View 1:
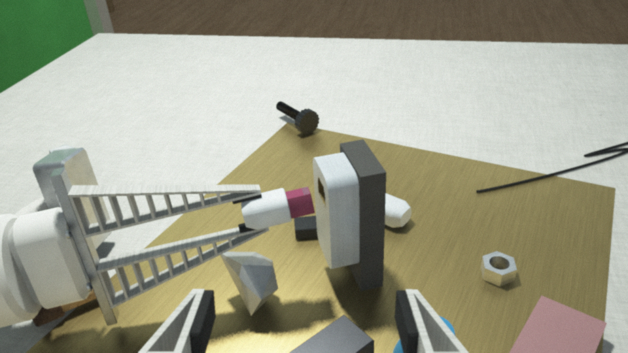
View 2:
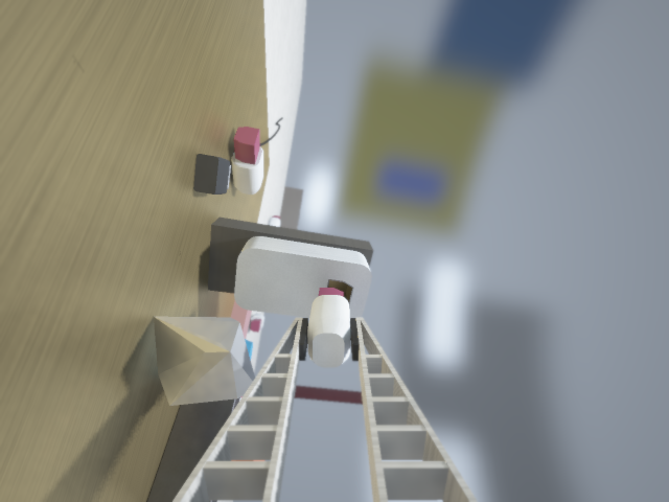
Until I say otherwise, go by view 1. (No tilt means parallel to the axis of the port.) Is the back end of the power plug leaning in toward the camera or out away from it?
away
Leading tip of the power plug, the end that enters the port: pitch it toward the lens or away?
Away
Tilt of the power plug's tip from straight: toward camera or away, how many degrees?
Toward, 6°
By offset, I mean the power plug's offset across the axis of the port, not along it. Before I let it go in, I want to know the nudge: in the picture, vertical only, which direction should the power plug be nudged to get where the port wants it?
Up
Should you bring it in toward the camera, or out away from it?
In toward the camera
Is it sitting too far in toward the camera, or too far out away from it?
Too far out away from it
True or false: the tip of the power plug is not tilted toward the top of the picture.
False
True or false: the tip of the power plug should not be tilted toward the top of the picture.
True
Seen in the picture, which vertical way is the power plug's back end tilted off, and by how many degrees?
Down, 3°
